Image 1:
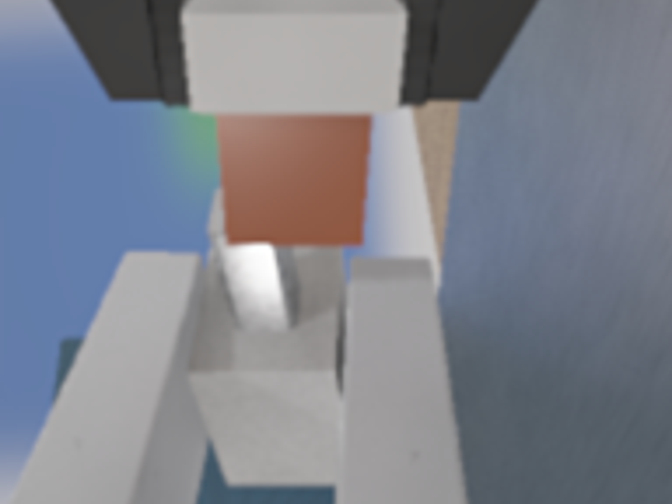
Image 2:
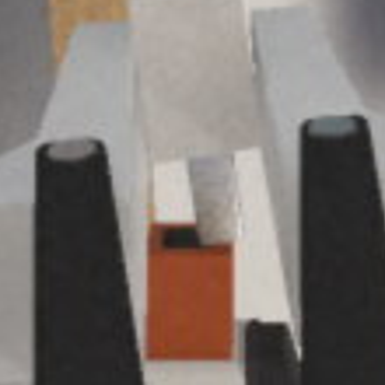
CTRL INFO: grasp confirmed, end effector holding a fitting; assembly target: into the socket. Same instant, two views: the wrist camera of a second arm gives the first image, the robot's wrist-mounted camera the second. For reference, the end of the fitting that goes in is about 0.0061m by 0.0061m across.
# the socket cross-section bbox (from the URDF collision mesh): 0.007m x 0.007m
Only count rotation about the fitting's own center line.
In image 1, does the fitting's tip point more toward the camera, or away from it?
toward
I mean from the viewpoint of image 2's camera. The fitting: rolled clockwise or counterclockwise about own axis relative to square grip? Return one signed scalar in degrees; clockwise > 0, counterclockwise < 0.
0
